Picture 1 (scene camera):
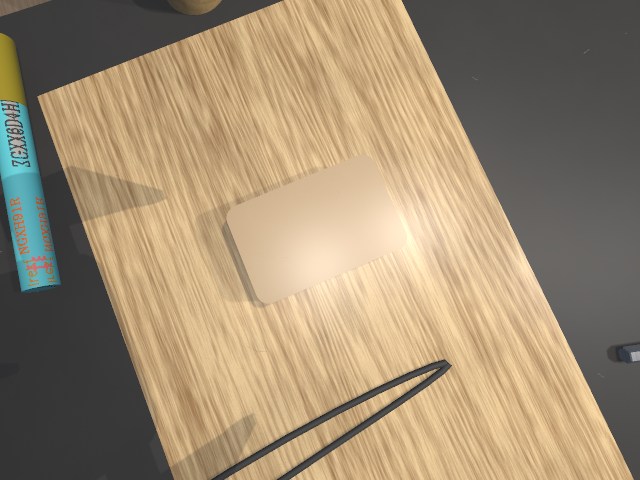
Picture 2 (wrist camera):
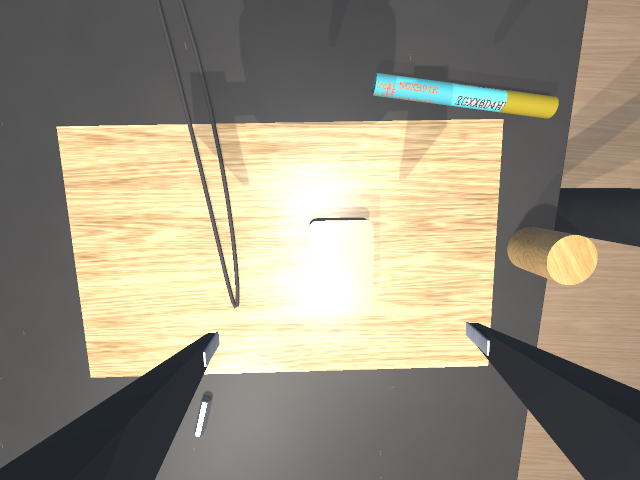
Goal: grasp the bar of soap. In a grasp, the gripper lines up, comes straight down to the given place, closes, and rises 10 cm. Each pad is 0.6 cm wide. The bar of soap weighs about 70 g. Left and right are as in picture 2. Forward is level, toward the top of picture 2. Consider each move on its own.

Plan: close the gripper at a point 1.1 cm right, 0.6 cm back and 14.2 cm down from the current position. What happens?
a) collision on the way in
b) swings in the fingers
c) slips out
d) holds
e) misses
d

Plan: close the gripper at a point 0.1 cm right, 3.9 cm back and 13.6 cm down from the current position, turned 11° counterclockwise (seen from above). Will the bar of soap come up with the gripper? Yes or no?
No

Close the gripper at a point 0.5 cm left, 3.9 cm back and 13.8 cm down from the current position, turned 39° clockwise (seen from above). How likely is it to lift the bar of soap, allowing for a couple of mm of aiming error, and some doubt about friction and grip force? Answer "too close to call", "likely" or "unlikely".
unlikely

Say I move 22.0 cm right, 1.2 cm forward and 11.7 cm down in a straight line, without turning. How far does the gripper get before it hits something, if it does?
About 23.3 cm

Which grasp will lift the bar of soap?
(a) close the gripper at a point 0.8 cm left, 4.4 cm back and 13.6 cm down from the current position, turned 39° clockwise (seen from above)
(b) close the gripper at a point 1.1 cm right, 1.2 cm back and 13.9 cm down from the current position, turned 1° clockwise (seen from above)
(b)

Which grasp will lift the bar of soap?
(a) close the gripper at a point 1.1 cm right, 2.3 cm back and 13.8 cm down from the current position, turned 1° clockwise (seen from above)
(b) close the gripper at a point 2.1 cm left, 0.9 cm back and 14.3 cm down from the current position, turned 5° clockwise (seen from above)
(a)

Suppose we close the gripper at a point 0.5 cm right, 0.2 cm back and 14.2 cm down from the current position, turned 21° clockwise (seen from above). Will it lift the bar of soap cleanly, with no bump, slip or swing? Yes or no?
Yes

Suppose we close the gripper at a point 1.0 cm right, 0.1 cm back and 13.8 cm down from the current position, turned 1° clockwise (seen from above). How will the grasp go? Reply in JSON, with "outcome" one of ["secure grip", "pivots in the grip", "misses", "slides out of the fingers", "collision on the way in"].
{"outcome": "secure grip"}

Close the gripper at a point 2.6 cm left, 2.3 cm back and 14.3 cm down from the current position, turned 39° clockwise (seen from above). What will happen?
It slips out as the fingers close.

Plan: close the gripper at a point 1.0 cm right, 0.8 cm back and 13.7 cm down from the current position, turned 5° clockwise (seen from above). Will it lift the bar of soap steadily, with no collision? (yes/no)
yes

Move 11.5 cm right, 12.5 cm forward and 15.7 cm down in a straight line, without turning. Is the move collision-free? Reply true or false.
false
